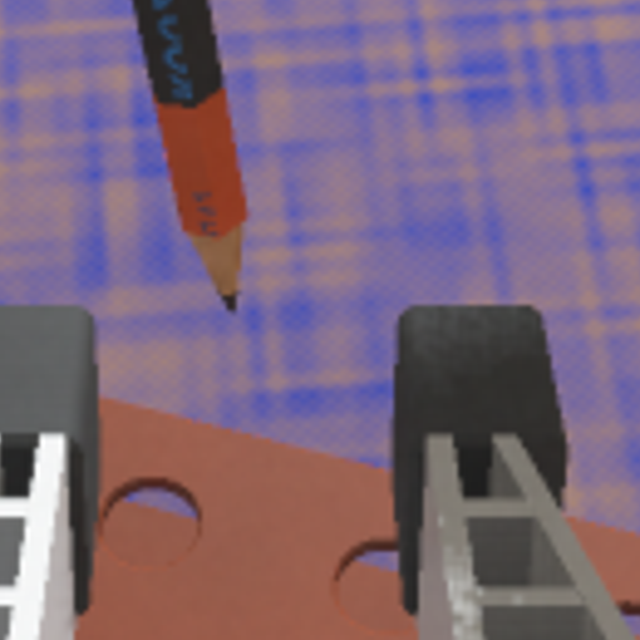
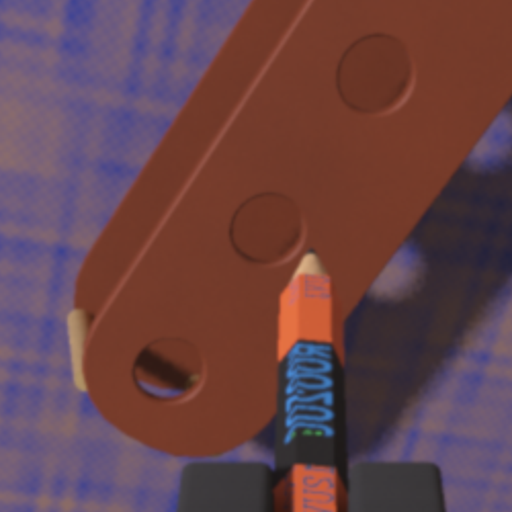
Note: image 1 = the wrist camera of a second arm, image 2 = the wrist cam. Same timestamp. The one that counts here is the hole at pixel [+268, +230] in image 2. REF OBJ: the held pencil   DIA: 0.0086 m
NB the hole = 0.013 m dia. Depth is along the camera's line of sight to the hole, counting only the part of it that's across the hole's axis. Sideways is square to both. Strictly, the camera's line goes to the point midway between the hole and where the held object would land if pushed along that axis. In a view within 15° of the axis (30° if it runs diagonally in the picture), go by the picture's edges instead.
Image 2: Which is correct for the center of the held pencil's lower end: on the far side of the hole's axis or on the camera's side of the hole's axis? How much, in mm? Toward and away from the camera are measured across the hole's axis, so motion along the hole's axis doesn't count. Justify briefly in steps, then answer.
Image 2: leading end at (311, 250), hole at (268, 230)
Image 1: leading end at (232, 310), hole at (149, 523)
Let g be the gap along the axis, d the offset away from image 2's camera, and s the offset to the right in image 2
s ≈ 4.9 mm
In image 2 it looks 5.3 mm out along the axis: 0.39 g + 0.92 d - 0.02 s = 5.3
In image 1 it looks 23.3 mm out along the axis: 0.47 g - 0.5 d - 0.73 s = 23.3
Solving: g = 43.7 mm, d = -12.7 mm
So: camera's side, 12.7 mm
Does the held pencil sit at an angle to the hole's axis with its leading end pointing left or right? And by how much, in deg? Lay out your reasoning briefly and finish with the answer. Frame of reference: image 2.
Leading end at (311, 250)
50 mm back along its center line: (311, 424)
If it were straight, that would be at (389, 404)
The difference has a component of 79.0 px left
At about 8.33 px/mm, that's 79.0 / 8.33 = 9.5 mm
Its back end leans asin(9.5 / 50) = 11° that way, so its leading end points right
So: right, 11 deg
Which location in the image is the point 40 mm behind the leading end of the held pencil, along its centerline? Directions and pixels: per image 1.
(179, 49)
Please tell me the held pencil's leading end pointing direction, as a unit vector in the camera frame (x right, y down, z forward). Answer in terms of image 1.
[0.13, 0.63, 0.77]
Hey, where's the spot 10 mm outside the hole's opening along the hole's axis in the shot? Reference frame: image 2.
(277, 251)
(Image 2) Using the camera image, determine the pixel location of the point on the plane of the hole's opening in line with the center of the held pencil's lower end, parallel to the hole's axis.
(264, 157)
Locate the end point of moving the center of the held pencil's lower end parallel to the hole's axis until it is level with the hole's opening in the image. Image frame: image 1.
(243, 489)
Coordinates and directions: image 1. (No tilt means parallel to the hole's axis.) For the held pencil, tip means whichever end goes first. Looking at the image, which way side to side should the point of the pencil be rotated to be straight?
Left
